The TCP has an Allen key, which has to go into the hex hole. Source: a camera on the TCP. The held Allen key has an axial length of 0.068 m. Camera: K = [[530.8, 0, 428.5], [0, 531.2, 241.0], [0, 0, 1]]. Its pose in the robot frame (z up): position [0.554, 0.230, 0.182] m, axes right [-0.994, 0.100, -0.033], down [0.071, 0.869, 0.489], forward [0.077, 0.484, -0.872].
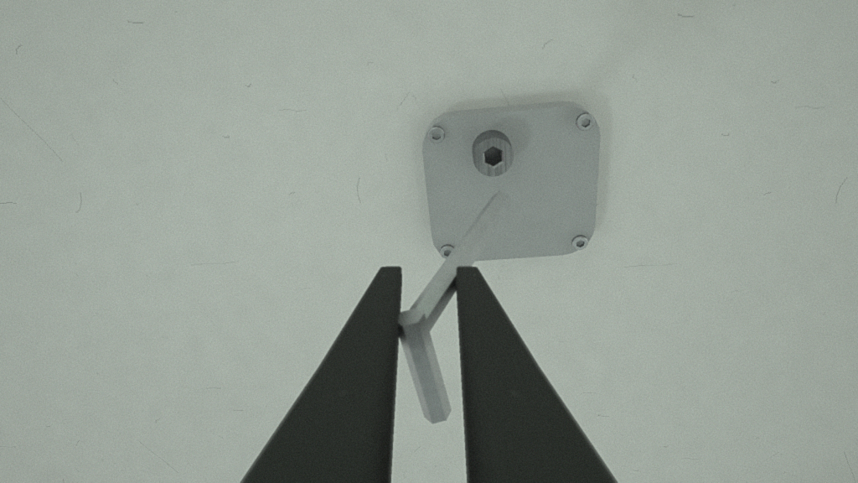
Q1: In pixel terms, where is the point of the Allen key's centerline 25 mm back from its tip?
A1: (475, 238)

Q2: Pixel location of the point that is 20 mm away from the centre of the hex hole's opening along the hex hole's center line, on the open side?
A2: (498, 181)

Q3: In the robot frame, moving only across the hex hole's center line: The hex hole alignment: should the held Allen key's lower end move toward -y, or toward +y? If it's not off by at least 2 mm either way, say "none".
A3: -y

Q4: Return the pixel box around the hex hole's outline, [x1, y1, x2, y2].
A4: [484, 148, 502, 166]

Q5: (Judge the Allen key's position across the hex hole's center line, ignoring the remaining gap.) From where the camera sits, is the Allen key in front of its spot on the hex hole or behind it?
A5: behind

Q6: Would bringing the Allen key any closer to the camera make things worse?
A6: No

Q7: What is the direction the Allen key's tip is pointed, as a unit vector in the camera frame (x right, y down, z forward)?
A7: [0.39, -0.47, 0.79]

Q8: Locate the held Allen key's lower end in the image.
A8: (502, 199)

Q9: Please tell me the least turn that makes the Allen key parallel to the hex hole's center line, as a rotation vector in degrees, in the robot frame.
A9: [-1, -21, 0]

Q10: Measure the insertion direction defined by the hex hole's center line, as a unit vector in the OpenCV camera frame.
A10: [0.03, -0.49, 0.87]

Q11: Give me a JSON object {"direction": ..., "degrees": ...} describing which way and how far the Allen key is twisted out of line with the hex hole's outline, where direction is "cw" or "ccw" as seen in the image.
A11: {"direction": "ccw", "degrees": 8}

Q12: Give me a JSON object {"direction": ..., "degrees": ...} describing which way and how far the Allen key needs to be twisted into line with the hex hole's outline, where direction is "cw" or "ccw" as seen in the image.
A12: {"direction": "cw", "degrees": 8}

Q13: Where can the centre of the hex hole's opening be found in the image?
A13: (493, 157)

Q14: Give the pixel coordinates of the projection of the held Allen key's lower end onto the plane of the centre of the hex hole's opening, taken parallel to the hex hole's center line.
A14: (496, 172)
